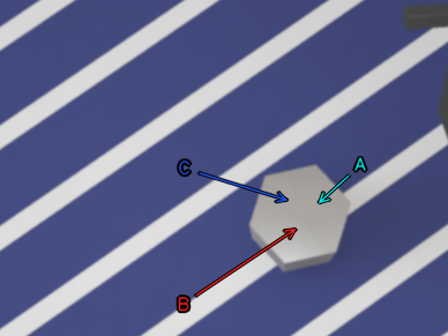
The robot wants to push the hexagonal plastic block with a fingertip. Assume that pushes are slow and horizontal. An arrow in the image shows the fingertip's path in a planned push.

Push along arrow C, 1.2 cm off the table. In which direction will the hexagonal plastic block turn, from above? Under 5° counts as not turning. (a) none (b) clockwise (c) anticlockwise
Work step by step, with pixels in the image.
The push goes from (199, 173) to (286, 199).
In the image, it goes mostly right.
The center of mass is at (298, 221).
The push's line passes above the center of mass.
Pushing right, above the center of mass, turns it clockwise.
Answer: b
